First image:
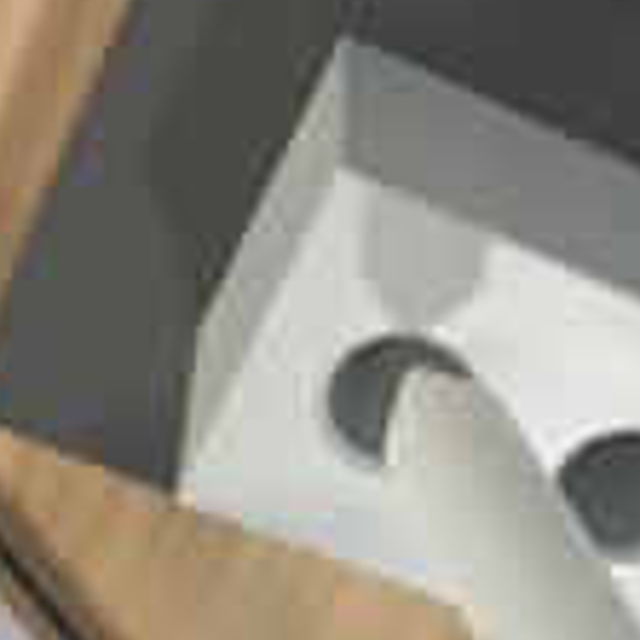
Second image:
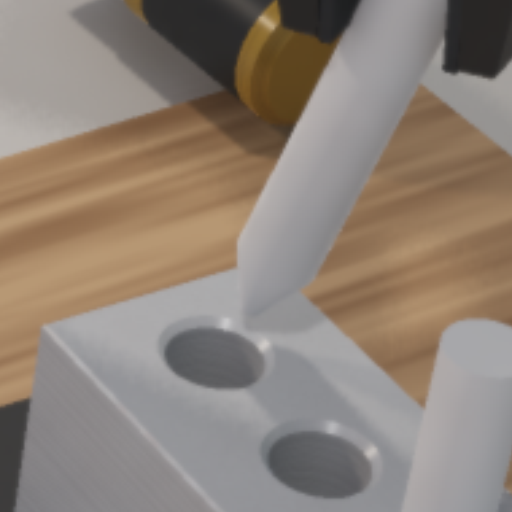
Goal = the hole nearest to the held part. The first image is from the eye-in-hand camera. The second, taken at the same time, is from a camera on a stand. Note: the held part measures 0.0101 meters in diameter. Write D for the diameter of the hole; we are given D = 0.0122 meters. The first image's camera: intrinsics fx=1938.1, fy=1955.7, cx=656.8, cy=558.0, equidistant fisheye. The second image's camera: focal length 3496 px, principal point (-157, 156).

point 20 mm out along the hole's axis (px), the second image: (240, 217)
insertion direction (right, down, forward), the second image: [-0.08, 0.81, 0.57]
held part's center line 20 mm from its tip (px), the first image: (494, 519)

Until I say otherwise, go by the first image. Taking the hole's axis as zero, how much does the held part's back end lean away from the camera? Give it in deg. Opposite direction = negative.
1
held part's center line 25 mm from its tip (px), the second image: (326, 164)
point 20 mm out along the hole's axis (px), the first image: (406, 544)
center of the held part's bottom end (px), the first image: (418, 381)
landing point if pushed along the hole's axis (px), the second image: (244, 337)
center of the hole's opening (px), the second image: (216, 352)

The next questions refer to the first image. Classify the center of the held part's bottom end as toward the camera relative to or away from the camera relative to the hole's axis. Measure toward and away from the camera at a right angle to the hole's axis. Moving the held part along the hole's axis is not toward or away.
toward
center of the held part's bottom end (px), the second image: (250, 308)
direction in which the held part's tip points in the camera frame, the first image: [-0.37, -0.55, 0.75]
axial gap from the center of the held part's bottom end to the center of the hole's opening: 0.0044 m
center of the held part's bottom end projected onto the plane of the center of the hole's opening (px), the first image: (416, 354)

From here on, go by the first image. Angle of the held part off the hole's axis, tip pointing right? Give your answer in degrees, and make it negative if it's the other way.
-14

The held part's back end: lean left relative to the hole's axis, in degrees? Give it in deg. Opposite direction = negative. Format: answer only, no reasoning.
-14
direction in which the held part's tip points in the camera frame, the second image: [-0.27, 0.69, 0.67]
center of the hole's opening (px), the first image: (400, 405)
